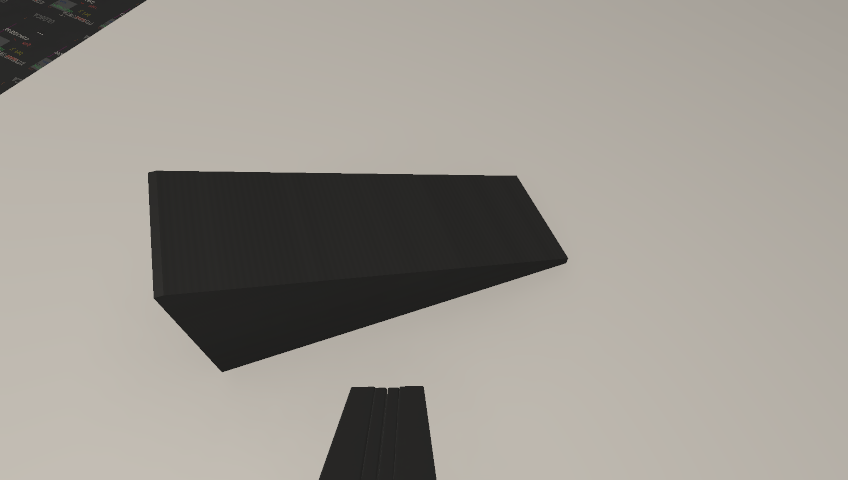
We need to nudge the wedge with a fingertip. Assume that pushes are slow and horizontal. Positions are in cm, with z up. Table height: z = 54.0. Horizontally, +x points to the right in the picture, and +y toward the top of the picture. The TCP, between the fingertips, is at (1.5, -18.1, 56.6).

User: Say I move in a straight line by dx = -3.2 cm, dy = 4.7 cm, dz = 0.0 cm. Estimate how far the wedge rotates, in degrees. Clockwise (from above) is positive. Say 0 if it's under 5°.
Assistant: 24

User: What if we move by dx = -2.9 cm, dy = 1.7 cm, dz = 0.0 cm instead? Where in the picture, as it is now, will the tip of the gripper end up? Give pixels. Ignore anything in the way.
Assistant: (267, 361)
